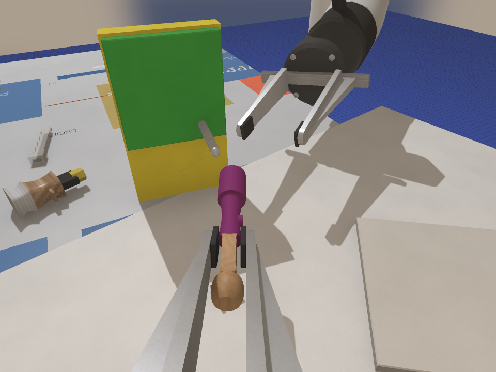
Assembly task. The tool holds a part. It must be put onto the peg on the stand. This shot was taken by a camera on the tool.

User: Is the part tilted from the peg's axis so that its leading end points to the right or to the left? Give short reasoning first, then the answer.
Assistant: Leading end at (232, 175)
50 mm back along its center line: (229, 250)
If it were straight, that would be at (264, 238)
The difference has a component of 37.0 px to the left
At about 2.33 px/mm, that's 37.0 / 2.33 = 15.9 mm
Its tail end leans asin(15.9 / 50) = 19° that way, so its leading end points to the right
Answer: right
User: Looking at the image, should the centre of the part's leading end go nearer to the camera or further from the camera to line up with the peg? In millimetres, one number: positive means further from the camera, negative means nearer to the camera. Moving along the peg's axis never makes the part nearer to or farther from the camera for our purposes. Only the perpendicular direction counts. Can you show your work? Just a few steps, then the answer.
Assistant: Leading end at (232, 175), peg at (216, 153)
Gap along the axis ≈ 32.1 mm
Pushed straight on, it lands at (218, 146)
Its miss has a component of 5.7 px nearer to the camera
Scale that way ≈ 1.38 px/mm
Offset = 5.7 / 1.38 = 4.1 mm
Answer: 4.1
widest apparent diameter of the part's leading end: 26 px
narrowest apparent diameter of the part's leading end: 20 px
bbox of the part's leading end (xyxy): [219, 164, 245, 184]
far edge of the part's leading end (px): (237, 184)
